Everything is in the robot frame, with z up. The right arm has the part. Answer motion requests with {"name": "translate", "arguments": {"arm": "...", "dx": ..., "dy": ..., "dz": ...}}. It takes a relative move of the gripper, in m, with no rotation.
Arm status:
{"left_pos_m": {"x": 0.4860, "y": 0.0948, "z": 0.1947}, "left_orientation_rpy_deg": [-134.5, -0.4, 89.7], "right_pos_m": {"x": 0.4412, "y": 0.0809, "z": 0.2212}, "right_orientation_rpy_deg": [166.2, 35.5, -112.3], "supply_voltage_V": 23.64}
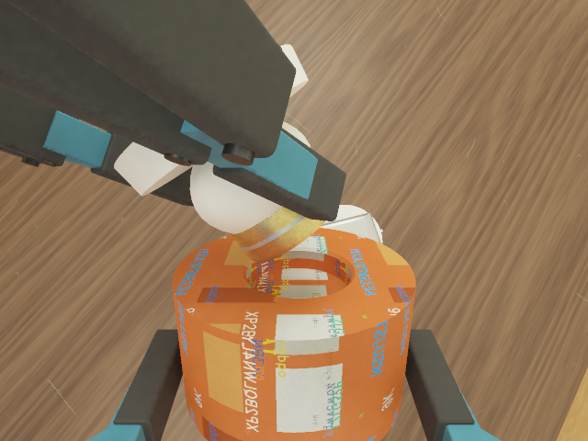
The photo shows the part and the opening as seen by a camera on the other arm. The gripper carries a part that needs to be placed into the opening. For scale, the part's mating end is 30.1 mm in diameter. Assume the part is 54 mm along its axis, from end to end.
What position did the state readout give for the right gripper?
{"x": 0.4412, "y": 0.0809, "z": 0.2212}
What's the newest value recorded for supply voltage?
23.64 V
